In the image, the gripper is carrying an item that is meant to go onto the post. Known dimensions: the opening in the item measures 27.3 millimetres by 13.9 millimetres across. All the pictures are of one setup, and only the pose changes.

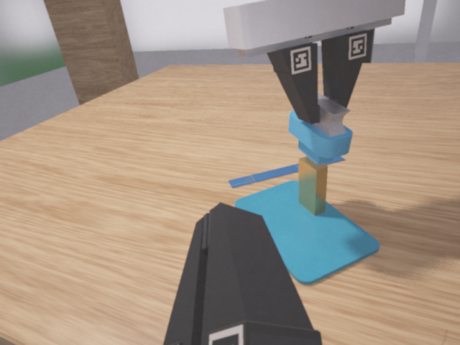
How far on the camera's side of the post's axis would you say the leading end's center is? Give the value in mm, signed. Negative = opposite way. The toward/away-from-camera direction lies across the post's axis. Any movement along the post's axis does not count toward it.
6.2
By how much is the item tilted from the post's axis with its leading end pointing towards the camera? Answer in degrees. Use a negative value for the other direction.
-3
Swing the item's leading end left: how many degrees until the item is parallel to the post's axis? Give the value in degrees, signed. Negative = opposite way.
-5
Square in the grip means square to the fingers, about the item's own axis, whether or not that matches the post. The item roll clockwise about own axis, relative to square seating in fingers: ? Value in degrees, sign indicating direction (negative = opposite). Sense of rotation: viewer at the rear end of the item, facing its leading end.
1
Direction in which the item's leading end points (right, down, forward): [0.03, 0.82, 0.57]

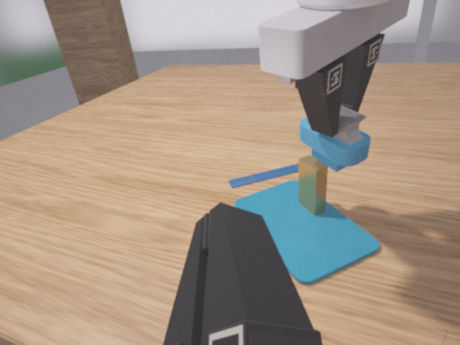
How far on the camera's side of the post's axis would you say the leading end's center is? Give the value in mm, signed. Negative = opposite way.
9.4
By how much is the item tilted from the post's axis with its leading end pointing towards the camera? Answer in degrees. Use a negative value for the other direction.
-8
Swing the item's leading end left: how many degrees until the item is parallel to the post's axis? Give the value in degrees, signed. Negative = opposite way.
-1
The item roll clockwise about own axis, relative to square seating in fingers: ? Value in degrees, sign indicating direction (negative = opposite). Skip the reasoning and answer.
14
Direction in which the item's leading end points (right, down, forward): [0.12, 0.78, 0.61]

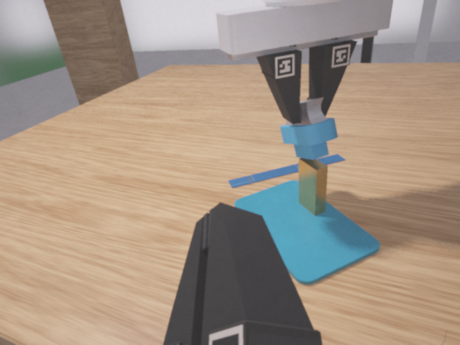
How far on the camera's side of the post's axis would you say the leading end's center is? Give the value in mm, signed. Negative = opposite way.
0.3
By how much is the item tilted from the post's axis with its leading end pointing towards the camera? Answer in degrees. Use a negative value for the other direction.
16
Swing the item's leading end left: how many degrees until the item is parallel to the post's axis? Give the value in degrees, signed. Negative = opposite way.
13
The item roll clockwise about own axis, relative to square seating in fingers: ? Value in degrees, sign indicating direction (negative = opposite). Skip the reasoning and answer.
-1
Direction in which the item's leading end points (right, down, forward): [0.25, 0.95, 0.19]
